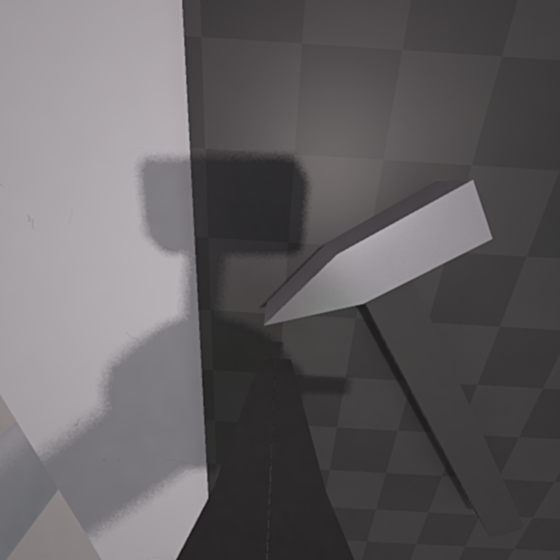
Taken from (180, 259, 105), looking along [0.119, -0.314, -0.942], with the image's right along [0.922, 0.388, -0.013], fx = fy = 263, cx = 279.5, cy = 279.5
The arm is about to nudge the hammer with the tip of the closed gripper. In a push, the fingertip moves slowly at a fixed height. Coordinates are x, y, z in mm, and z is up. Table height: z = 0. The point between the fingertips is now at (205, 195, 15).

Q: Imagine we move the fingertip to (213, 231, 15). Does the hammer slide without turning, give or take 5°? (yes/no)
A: no
